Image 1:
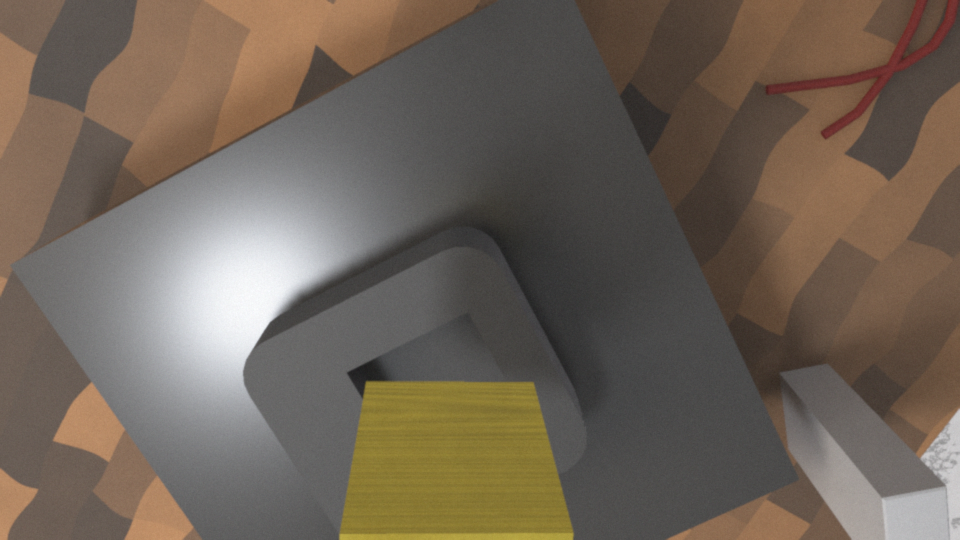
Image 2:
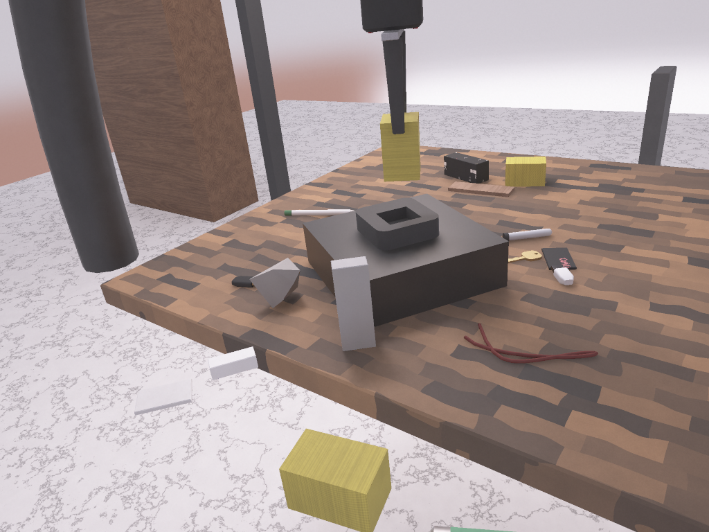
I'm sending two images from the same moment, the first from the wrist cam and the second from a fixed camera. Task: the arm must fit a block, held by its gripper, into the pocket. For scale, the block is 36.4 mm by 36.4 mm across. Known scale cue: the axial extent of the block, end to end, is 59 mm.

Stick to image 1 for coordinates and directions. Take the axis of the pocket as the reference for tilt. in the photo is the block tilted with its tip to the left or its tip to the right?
left
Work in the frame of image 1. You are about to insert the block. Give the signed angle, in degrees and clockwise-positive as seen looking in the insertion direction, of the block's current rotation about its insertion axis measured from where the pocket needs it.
+29°
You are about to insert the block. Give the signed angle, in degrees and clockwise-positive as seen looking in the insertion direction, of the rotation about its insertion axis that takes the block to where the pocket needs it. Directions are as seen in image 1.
-29°
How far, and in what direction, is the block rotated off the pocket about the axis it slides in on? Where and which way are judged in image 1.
29 degrees clockwise
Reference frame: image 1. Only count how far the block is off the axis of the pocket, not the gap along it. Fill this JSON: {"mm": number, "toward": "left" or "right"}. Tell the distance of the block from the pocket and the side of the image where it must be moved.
{"mm": 3.2, "toward": "left"}
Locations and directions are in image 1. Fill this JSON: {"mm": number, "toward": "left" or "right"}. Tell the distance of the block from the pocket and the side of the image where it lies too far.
{"mm": 3.2, "toward": "right"}
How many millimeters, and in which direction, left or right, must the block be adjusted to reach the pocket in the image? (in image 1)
3.2 mm, left
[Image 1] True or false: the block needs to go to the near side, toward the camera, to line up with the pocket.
False
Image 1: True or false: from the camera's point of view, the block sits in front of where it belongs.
True
